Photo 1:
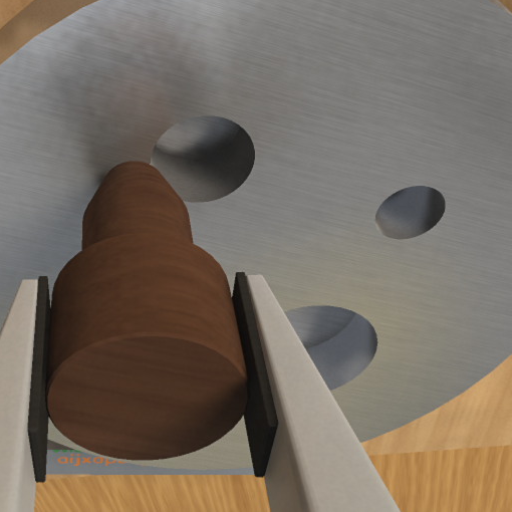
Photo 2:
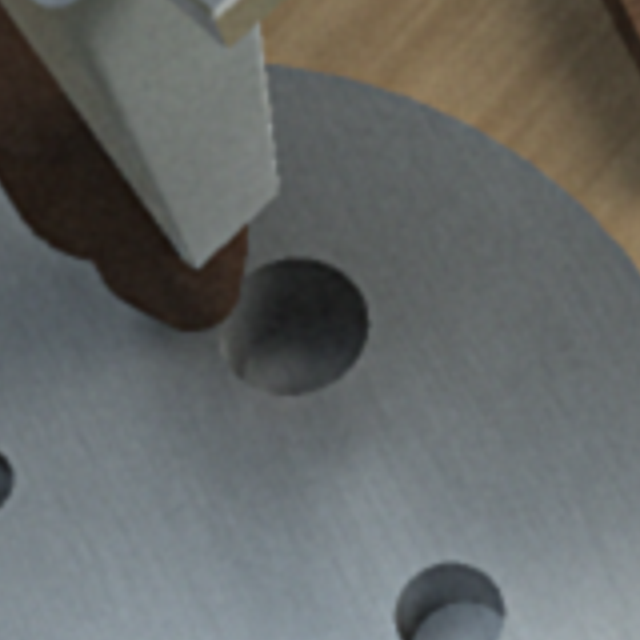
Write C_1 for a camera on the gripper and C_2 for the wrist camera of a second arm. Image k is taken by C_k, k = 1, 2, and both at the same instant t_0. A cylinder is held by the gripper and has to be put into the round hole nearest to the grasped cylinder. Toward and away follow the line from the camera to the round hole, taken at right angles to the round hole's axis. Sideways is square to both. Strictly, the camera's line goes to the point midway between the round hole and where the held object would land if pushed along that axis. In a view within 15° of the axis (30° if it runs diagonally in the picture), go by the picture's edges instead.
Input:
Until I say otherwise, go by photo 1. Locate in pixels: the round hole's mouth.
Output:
[202, 161]
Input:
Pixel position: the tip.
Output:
[133, 186]
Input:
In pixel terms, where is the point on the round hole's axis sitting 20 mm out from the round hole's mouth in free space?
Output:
[213, 212]
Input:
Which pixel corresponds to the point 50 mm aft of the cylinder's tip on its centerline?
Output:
[142, 335]
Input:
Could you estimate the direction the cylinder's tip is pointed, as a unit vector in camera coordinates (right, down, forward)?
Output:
[-0.01, -0.65, 0.76]
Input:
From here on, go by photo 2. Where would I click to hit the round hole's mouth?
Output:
[293, 326]
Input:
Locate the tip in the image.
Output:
[194, 291]
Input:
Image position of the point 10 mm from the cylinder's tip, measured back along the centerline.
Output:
[179, 260]
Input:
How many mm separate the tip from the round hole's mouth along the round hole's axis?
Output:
0.2 mm
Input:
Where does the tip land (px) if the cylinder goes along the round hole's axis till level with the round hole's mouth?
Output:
[195, 292]
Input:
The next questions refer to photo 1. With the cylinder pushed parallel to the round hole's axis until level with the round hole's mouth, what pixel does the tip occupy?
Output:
[133, 185]
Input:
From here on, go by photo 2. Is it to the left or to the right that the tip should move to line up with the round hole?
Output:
right
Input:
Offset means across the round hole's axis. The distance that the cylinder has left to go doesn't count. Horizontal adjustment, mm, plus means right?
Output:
12.6 mm
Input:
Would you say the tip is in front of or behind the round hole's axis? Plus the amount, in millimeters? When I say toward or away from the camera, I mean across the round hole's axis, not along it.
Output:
behind, 13.3 mm
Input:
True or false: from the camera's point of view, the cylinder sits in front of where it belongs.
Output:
False
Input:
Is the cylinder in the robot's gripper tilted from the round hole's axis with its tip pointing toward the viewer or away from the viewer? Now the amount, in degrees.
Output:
toward, 1°
